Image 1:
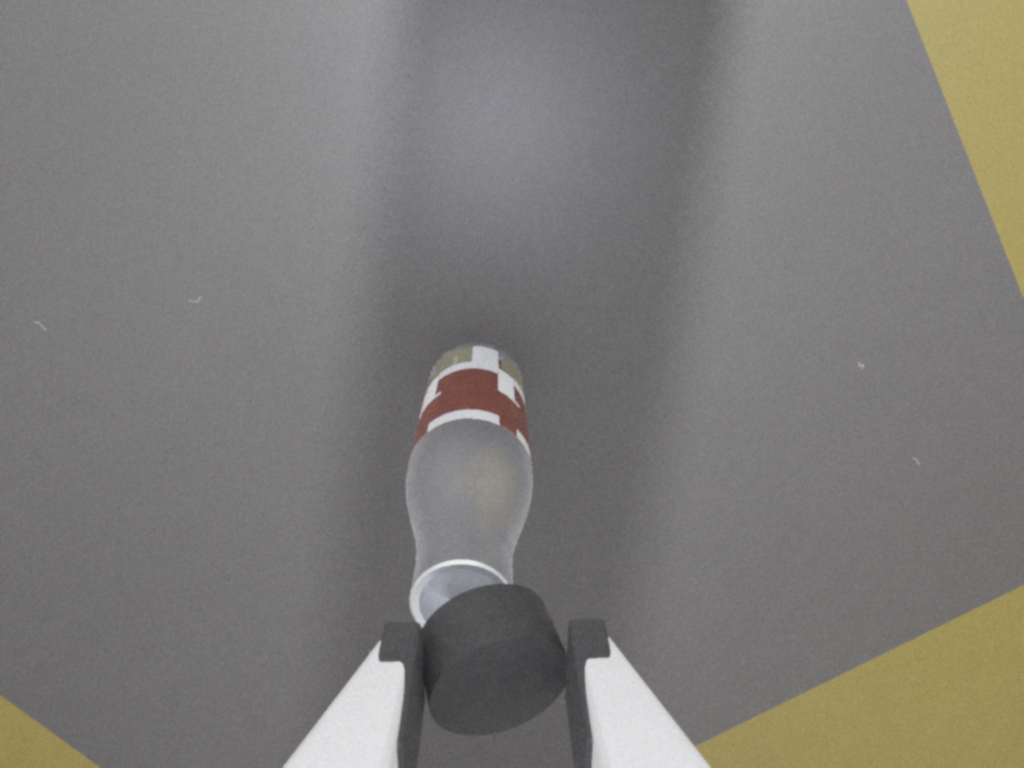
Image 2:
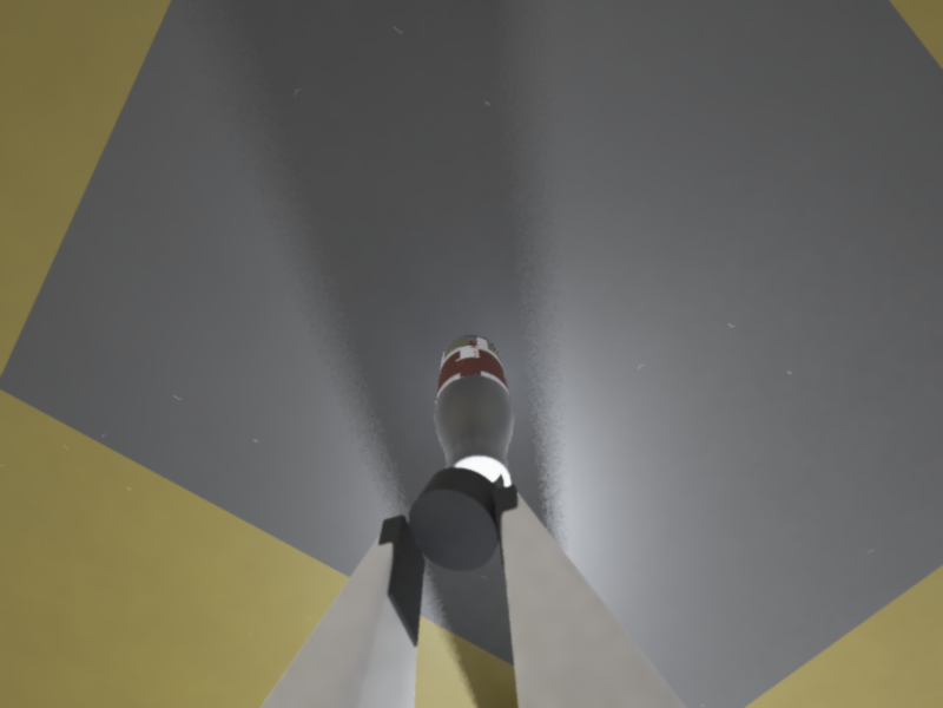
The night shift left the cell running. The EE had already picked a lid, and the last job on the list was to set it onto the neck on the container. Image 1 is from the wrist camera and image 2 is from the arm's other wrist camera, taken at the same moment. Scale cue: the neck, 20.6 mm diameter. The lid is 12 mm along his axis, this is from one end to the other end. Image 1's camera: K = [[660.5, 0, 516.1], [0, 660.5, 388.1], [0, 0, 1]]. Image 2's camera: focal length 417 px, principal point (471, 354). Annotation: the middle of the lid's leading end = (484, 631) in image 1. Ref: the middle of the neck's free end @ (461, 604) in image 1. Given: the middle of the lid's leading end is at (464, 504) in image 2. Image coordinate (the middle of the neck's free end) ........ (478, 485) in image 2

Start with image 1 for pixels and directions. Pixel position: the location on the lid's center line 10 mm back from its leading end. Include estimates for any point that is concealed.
(498, 677)
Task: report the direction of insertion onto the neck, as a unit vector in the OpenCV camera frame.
[-0.03, -0.38, 0.92]
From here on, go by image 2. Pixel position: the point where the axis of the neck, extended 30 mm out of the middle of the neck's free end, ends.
(482, 560)
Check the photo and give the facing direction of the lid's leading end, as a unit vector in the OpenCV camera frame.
[0.27, -0.25, 0.93]
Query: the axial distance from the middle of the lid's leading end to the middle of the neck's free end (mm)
7.5 mm
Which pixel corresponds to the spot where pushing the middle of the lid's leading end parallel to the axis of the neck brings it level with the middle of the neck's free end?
(464, 488)
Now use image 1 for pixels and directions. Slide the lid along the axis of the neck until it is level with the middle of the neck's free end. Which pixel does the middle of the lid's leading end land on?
(484, 604)
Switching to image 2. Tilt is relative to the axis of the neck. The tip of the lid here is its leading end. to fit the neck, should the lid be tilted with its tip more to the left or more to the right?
left
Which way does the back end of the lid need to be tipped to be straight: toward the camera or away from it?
The back end needs to be tipped away from the camera.
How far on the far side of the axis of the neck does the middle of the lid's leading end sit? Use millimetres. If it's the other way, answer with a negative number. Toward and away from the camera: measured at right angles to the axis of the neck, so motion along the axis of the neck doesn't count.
1.1
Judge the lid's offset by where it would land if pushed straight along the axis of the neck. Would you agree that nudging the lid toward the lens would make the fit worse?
No
